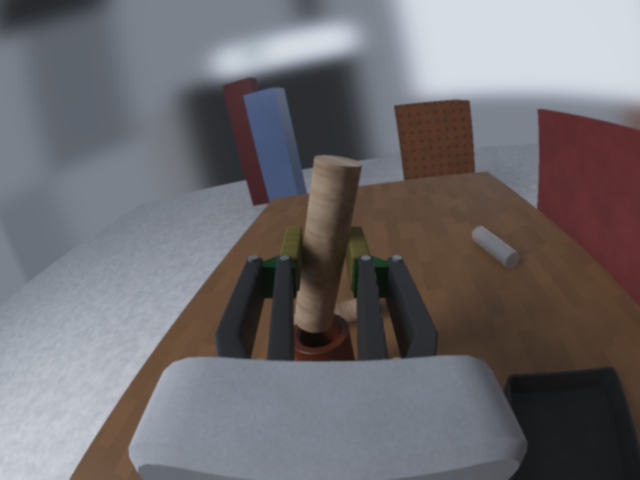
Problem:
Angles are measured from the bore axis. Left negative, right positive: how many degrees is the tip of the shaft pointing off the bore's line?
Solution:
-18°
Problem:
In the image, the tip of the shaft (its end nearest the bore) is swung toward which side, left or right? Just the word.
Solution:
left
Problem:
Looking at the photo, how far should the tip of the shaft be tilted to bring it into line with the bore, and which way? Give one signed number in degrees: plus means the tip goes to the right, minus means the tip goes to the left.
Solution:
18°
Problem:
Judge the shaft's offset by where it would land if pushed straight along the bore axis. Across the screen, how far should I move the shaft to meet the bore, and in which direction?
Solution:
1.3 mm to the right
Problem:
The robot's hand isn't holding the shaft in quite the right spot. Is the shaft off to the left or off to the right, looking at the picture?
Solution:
It's off to the left.
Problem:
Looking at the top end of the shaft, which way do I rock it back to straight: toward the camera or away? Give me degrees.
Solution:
Away from the camera, 4°
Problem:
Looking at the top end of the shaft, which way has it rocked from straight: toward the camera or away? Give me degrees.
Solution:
Toward the camera, 4°
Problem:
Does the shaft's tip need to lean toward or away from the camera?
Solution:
It needs to lean toward the camera.
